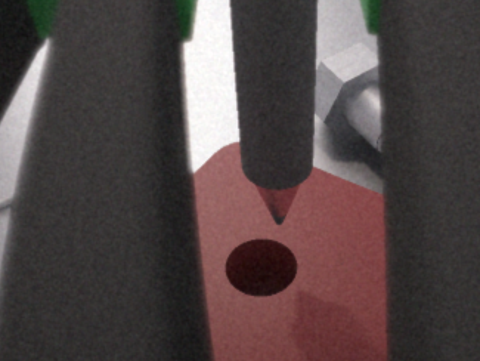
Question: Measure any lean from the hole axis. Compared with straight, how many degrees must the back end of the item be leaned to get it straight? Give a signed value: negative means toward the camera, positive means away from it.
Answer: -2.3°

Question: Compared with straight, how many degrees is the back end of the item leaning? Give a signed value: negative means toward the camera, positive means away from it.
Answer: +2.3°

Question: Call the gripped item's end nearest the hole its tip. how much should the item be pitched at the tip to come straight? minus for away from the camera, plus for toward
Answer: -2.3°

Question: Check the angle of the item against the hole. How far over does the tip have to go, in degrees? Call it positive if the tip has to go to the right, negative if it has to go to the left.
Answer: +2.7°

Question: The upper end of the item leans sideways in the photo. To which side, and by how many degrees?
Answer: Right, 2.7°

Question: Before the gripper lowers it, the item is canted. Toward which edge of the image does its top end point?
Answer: Right

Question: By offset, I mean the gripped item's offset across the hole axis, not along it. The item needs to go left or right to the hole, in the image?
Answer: Left

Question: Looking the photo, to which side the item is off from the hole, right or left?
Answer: Right

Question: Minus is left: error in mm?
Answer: 6.2 mm

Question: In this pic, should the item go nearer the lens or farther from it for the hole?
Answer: Nearer

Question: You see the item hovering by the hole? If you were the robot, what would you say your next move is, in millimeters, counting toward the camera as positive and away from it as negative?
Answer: +1.5 mm
